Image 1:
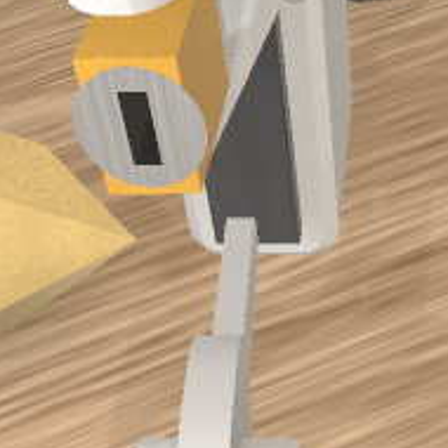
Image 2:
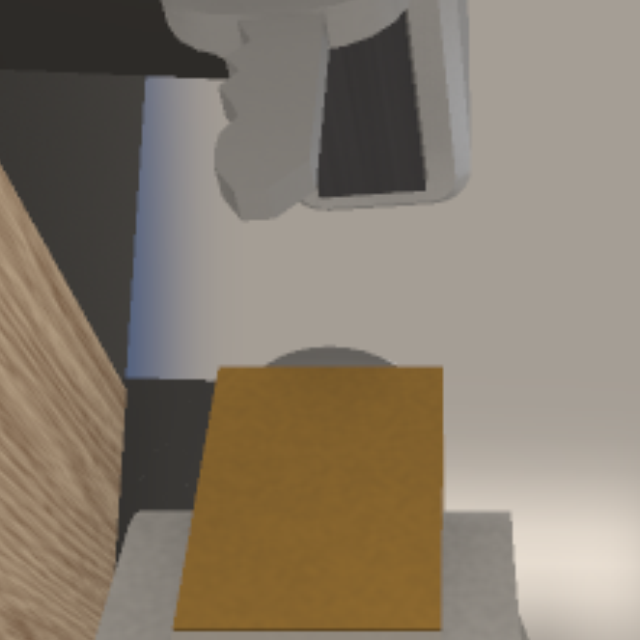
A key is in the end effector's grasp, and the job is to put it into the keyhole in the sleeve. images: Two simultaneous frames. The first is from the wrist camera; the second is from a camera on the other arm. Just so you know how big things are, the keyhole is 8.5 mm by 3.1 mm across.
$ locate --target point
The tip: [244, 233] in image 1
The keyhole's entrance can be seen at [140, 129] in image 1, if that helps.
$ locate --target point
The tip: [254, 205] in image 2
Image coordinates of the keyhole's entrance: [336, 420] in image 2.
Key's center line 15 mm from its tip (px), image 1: [234, 332]
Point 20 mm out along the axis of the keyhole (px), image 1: [100, 247]
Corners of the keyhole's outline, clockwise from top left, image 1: [116, 92], [146, 91], [162, 164], [134, 165]
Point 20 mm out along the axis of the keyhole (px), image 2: [350, 254]
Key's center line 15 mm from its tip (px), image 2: [271, 83]
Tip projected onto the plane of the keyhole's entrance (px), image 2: [239, 295]
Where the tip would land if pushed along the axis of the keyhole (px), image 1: [255, 175]
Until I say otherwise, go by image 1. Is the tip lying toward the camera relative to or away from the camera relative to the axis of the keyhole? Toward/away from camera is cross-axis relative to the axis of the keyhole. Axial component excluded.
Away
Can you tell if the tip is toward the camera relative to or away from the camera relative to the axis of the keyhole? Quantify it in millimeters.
Away, 1 mm
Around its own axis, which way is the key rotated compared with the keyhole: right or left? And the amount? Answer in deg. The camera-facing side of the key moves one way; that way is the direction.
Right, 5°
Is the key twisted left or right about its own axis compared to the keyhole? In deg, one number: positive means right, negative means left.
5
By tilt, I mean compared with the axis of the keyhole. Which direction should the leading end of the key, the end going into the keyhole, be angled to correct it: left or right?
right
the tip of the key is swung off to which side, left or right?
left
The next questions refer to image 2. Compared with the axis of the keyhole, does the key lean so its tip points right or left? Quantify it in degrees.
Right, 1°
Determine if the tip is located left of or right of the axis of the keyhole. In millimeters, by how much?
Left, 8 mm
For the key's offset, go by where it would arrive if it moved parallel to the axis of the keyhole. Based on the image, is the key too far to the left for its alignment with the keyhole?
Yes
